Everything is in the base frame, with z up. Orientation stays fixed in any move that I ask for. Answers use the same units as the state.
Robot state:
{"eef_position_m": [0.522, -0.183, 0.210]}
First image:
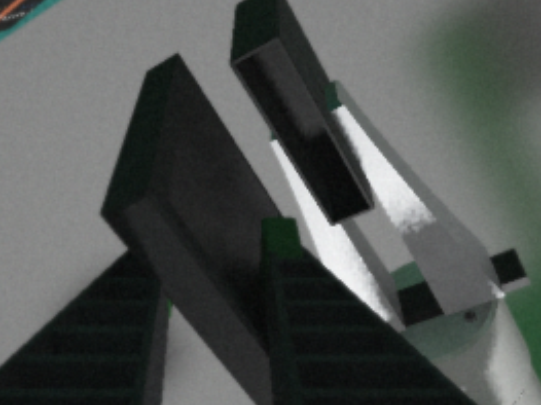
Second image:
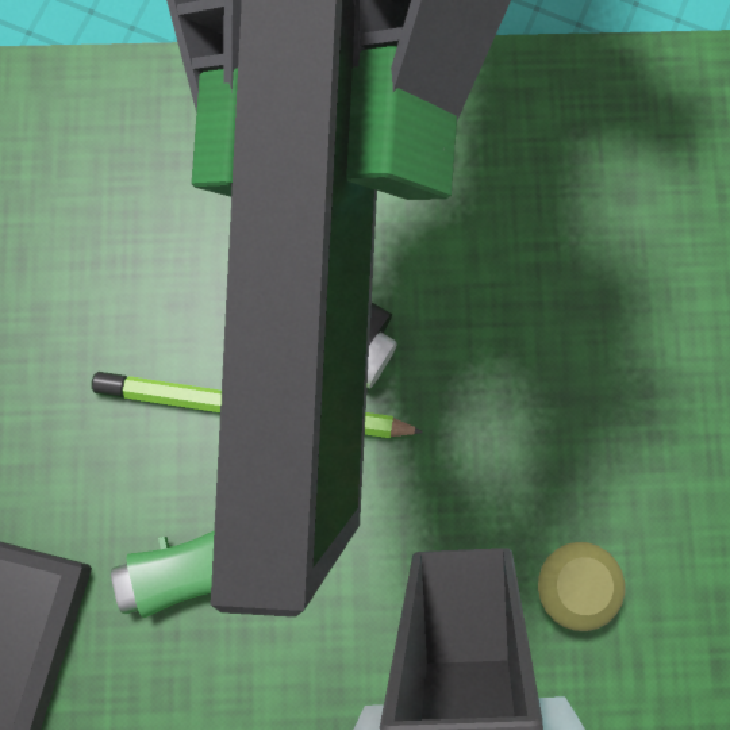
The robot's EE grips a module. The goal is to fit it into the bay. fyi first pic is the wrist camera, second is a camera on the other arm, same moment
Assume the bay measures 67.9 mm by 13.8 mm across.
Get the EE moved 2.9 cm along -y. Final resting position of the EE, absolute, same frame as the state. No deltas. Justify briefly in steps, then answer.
Now at [0.522, -0.183, 0.210]
Move by [0.000, -0.029, 0.000]
x: 0.522 + 0.000 = 0.522
y: -0.183 - 0.029 = -0.212
z: 0.210 + 0.000 = 0.210
=> [0.522, -0.212, 0.210]
